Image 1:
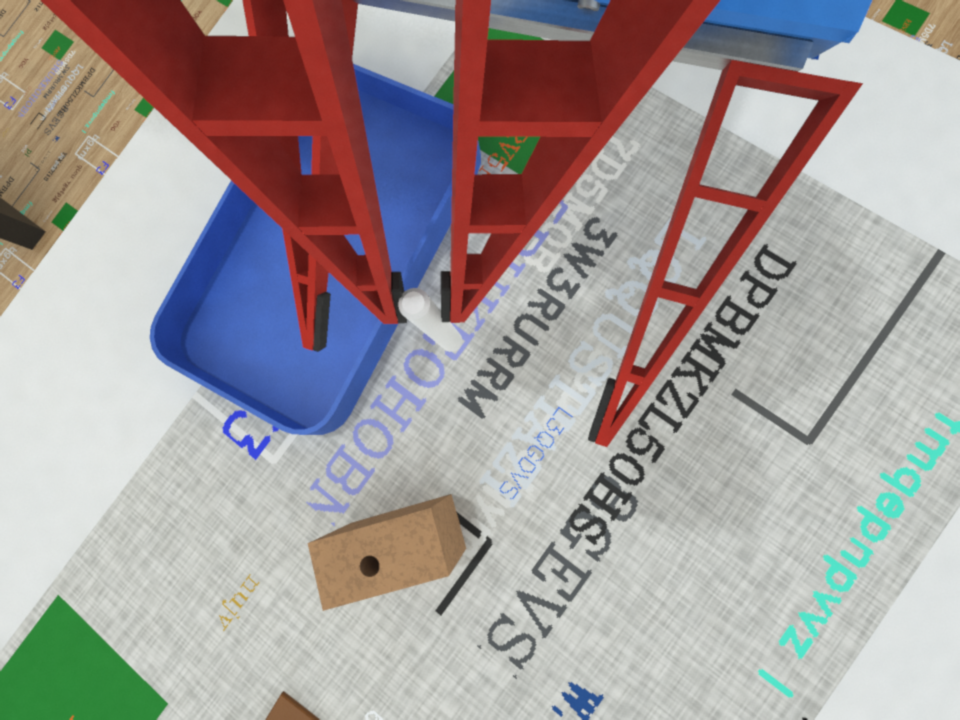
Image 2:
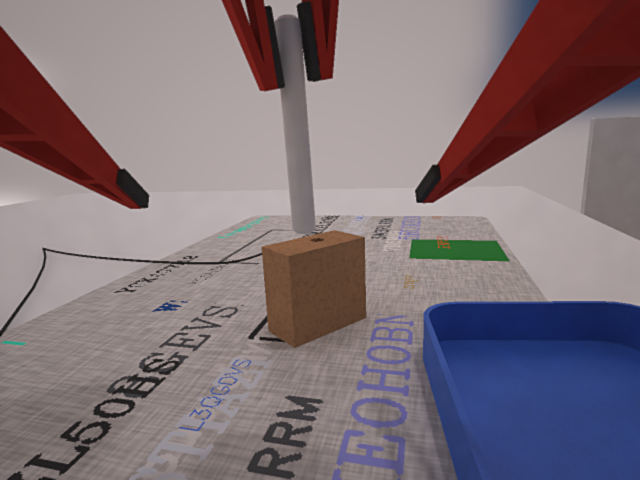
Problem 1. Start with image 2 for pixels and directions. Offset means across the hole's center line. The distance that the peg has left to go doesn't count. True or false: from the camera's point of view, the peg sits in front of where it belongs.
True
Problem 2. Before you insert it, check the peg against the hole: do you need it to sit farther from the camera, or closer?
Farther
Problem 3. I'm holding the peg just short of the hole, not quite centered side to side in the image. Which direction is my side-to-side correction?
Rightward.
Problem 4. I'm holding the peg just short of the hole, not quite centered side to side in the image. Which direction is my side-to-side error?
Leftward.
